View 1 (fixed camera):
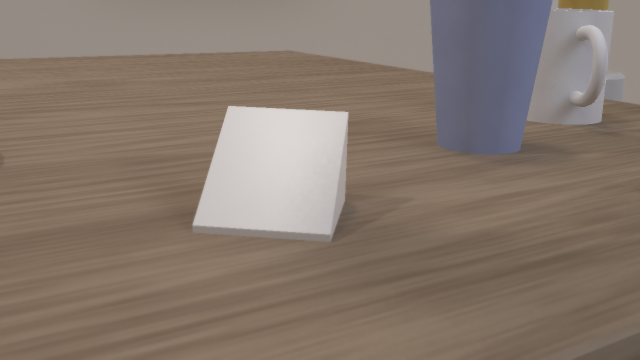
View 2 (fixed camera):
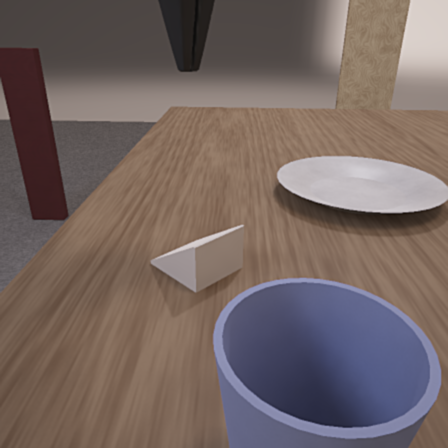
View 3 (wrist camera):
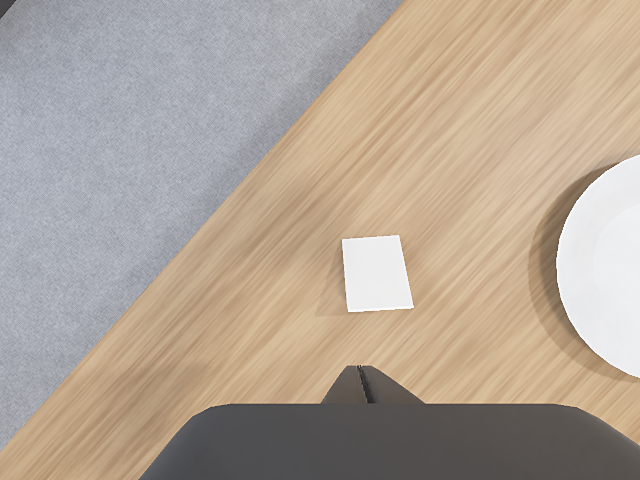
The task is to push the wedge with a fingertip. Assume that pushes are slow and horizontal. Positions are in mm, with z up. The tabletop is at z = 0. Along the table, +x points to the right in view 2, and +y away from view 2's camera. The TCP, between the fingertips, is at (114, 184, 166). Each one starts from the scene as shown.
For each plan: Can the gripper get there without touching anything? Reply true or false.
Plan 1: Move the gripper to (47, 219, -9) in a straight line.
false
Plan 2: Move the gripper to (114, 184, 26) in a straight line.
false
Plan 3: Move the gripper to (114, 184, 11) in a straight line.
false
